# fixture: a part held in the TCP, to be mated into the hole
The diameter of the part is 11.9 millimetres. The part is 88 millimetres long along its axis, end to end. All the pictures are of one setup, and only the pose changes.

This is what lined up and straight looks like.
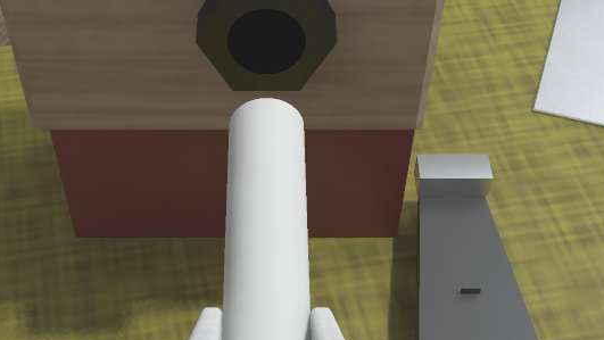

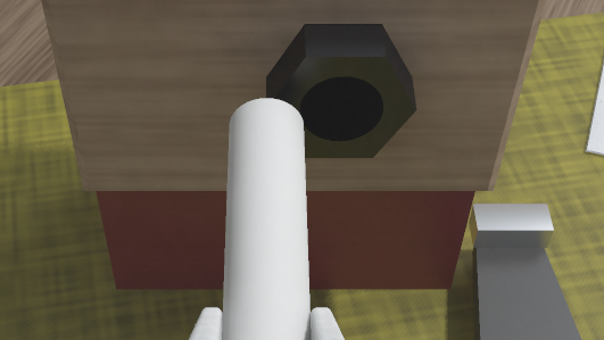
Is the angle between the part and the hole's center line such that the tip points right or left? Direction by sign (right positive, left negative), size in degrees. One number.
0
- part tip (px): (266, 127)
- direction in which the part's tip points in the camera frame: [0.00, -0.80, 0.60]

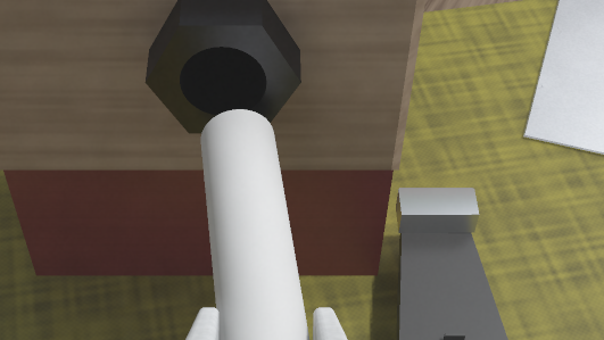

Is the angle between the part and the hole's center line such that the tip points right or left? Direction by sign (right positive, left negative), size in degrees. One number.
-6
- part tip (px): (237, 139)
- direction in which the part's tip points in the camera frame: [-0.10, -0.76, 0.64]

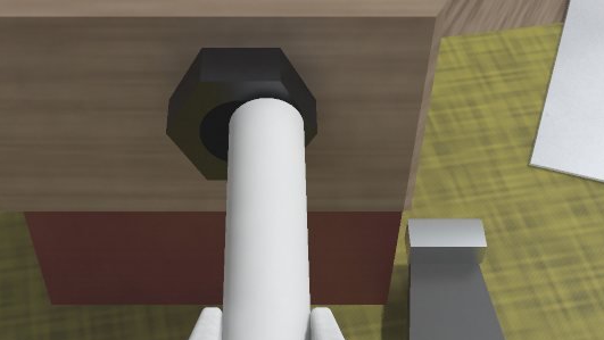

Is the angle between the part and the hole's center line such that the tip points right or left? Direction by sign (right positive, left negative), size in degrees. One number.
0
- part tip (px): (266, 127)
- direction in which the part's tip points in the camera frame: [0.00, -0.80, 0.60]

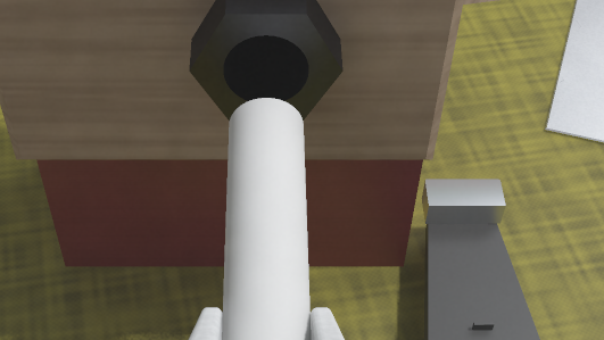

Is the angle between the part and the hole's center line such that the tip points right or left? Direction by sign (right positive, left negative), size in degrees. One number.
0
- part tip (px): (266, 126)
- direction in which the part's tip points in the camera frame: [0.00, -0.80, 0.60]

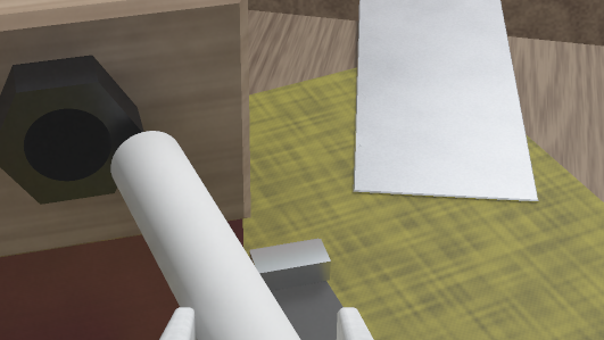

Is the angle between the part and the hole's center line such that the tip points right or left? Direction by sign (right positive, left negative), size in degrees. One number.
-10
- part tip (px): (146, 162)
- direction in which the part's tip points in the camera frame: [-0.40, -0.66, 0.64]
